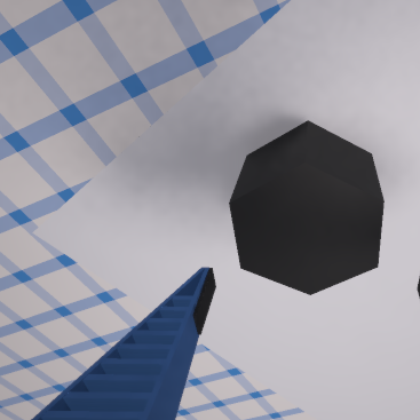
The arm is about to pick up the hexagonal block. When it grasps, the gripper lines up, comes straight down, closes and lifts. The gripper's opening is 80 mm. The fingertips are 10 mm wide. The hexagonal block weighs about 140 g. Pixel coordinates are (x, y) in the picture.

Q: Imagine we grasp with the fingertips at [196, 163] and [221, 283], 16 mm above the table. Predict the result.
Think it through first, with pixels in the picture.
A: Way in: clear.
Between the pads: nothing. They close 16 mm to the side of it.
Answer: The fingers miss it, and close on air.
